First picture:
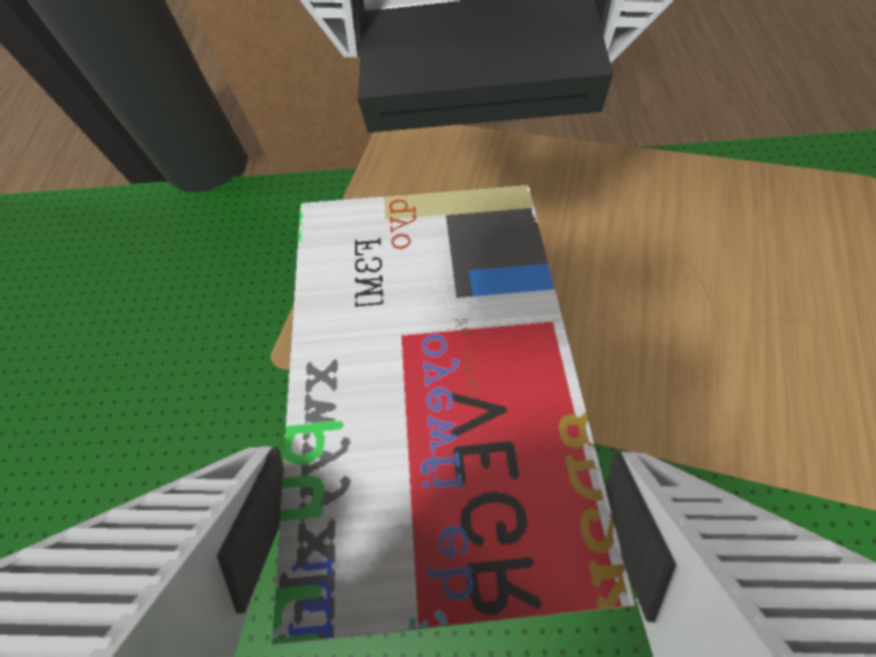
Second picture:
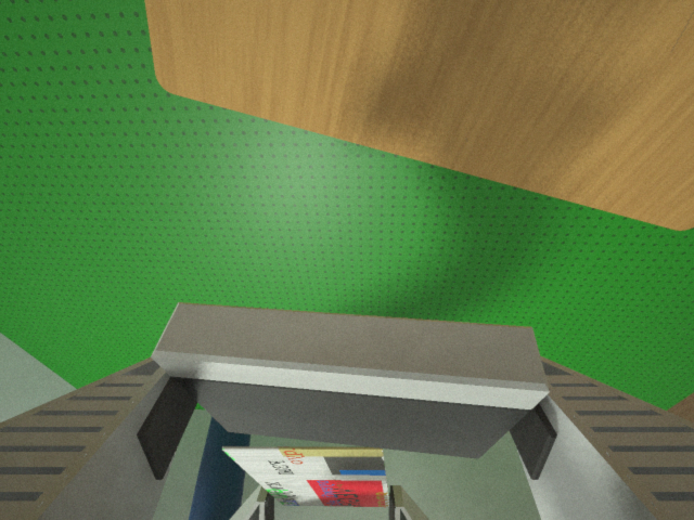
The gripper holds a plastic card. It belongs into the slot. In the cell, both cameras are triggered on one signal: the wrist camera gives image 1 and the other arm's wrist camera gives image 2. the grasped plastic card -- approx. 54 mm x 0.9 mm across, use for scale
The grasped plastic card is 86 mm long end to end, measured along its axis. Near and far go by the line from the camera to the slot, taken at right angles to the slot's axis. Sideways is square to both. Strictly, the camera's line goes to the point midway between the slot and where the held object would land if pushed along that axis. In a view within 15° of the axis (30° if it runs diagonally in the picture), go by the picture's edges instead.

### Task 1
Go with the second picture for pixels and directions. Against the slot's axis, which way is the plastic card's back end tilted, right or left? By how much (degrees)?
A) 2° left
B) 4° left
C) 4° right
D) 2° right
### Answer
D
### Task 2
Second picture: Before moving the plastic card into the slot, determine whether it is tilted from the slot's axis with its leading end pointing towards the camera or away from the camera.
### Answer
Away
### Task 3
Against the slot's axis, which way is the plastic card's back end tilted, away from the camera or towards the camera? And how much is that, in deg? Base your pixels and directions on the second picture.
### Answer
6° towards
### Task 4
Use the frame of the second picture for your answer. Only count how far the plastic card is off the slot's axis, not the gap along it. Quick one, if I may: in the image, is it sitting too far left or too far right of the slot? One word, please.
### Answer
left
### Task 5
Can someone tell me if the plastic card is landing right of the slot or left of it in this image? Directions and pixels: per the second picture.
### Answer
It's landing left of it.
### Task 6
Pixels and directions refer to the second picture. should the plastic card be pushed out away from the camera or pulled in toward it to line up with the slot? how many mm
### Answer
pulled in toward the camera, 7.1 mm
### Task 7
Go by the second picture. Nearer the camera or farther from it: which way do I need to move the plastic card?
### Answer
Nearer the camera.
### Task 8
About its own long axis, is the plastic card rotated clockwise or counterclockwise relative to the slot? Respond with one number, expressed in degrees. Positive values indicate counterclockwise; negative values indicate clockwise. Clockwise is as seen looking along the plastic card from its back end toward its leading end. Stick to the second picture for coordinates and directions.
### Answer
-4
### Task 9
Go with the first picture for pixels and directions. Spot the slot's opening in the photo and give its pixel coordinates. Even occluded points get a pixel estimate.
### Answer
[482, 105]
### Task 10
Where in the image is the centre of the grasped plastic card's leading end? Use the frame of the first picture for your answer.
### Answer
[415, 195]
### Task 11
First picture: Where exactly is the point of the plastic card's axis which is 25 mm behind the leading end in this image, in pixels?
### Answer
[423, 282]
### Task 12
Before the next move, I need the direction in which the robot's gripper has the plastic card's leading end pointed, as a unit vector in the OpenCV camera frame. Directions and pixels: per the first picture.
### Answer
[-0.09, -0.88, 0.46]
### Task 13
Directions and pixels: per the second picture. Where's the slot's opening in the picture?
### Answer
[351, 421]
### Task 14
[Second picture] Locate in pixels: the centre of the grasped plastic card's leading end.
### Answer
[300, 447]
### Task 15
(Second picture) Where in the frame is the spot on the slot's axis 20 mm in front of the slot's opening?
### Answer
[353, 441]
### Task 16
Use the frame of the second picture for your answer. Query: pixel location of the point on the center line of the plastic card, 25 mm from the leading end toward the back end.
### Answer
[313, 469]
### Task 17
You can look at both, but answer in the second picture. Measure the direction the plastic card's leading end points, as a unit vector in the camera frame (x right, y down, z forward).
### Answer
[-0.11, -0.71, -0.70]
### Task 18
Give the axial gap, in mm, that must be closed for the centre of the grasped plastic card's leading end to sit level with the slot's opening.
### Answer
28.9 mm
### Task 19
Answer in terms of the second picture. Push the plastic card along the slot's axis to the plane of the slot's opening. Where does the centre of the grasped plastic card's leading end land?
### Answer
[285, 420]
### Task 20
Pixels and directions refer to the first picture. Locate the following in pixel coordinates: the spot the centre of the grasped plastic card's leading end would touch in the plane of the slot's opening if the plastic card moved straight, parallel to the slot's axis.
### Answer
[415, 107]
